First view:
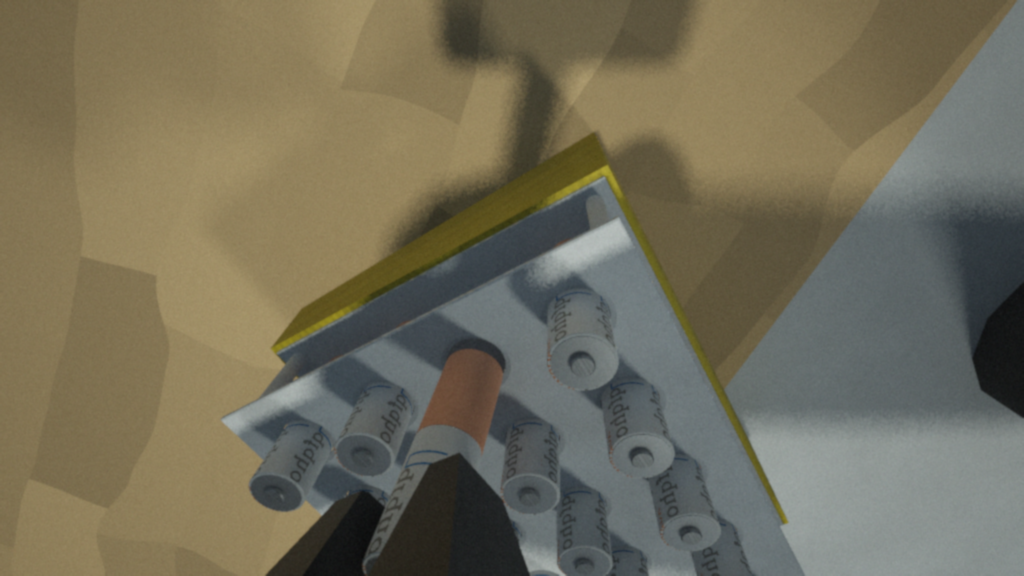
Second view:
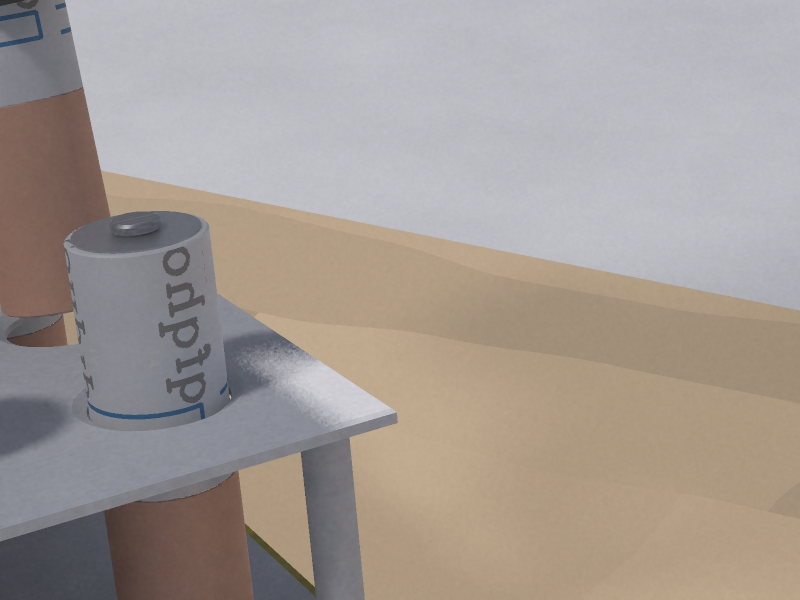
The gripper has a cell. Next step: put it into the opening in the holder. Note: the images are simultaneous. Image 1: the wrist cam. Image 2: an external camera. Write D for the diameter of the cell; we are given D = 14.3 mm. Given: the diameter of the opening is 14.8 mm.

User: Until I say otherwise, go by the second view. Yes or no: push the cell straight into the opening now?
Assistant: No. Tilt the cell's tail end 4° to the right and 7° nearer to the camera, pivoting on its tip. Then slide it straight in.
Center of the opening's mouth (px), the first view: x=475, y=364
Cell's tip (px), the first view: x=474, y=370
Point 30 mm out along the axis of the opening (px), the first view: x=455, y=456
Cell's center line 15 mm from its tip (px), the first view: x=458, y=416
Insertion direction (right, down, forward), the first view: [0.07, -0.46, 0.88]
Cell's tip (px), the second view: x=64, y=301
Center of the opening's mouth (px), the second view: x=68, y=318
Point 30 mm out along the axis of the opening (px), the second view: x=29, y=64
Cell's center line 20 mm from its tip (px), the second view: x=27, y=131
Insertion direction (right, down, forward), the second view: [0.08, 0.94, 0.34]
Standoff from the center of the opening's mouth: 2.2 mm
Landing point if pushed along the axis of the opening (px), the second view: x=67, y=318
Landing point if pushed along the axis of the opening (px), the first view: x=475, y=365
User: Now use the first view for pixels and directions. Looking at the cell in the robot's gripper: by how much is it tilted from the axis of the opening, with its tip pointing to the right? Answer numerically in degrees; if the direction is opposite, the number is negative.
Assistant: 4
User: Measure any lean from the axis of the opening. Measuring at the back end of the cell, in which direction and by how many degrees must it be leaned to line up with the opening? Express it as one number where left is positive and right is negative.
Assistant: -4°
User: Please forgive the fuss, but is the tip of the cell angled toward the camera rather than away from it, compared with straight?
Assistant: Yes
